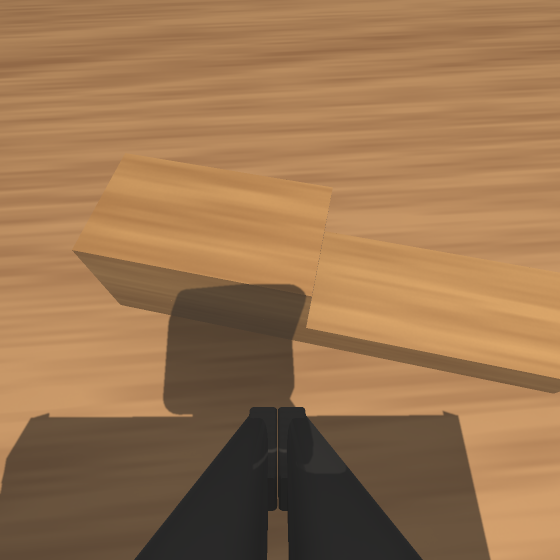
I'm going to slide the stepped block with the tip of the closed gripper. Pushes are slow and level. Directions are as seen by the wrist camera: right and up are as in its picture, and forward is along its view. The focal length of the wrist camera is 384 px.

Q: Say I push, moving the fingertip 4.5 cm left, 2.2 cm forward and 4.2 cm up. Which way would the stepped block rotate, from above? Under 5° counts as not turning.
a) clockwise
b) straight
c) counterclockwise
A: a

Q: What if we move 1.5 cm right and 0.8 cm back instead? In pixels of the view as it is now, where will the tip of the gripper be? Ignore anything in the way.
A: (342, 434)
